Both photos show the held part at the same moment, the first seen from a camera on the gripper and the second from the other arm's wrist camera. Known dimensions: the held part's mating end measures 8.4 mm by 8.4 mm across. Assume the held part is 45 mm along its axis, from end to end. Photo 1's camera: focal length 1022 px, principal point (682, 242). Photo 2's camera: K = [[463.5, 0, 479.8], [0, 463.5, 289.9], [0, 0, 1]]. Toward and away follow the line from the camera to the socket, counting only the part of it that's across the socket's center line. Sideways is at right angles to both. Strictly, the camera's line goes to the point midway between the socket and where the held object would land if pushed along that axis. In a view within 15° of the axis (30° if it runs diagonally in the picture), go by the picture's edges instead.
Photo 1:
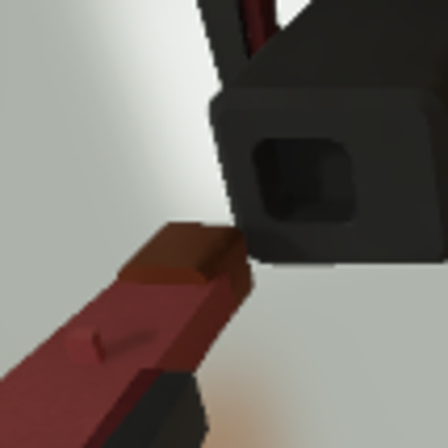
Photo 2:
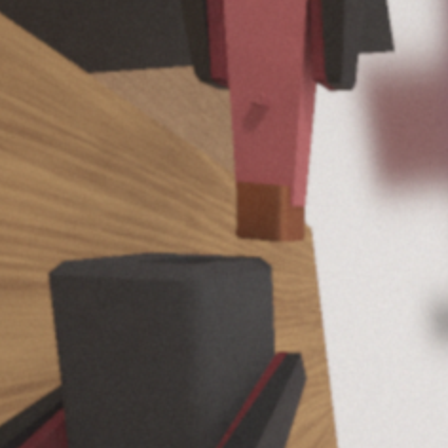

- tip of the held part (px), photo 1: (210, 257)
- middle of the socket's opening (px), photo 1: (306, 183)
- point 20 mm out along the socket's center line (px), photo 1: (234, 289)
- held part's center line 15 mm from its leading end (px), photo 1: (135, 343)
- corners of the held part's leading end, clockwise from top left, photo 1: (162, 221), (241, 224), (256, 291), (180, 289)
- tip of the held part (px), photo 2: (271, 239)
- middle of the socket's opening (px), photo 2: (186, 259)
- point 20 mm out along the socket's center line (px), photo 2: (176, 123)
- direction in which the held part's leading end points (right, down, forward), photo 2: [-0.09, 0.98, 0.17]
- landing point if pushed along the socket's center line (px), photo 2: (272, 258)
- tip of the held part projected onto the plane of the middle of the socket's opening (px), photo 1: (222, 241)
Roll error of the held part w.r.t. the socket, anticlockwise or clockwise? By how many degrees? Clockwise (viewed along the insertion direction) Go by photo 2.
1° clockwise
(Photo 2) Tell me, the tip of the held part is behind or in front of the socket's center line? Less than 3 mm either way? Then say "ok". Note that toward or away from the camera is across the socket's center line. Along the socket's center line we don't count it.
ok
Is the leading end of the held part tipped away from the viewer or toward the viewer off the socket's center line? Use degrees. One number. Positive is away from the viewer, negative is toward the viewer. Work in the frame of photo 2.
2
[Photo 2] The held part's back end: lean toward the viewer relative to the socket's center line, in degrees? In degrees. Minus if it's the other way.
2
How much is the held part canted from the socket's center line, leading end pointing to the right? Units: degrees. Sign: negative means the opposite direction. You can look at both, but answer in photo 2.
-3
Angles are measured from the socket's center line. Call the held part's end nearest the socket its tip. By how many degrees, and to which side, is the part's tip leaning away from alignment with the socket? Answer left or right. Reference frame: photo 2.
3 degrees, left
